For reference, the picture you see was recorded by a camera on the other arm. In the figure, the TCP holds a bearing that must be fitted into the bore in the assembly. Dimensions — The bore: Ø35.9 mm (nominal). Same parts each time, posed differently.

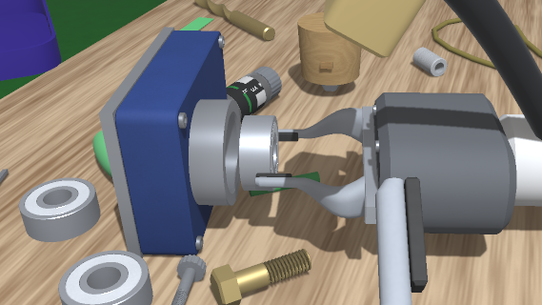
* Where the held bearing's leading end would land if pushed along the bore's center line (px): (233, 152)
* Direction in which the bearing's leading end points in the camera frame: [-1.00, -0.01, 0.03]

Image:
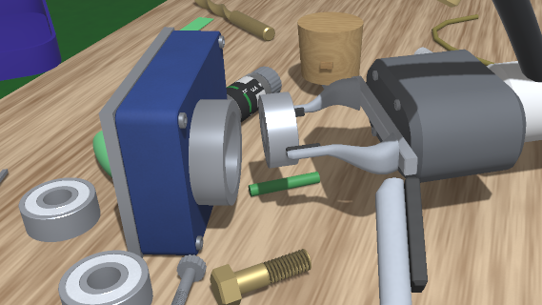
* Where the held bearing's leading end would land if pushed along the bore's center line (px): (235, 131)
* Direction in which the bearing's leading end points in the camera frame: [-0.97, 0.13, -0.19]

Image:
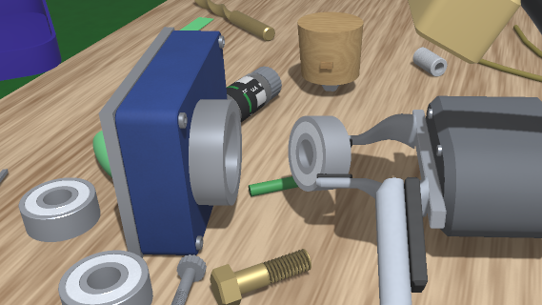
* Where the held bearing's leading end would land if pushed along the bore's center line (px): (233, 152)
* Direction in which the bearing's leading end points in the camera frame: [-0.85, 0.03, -0.53]
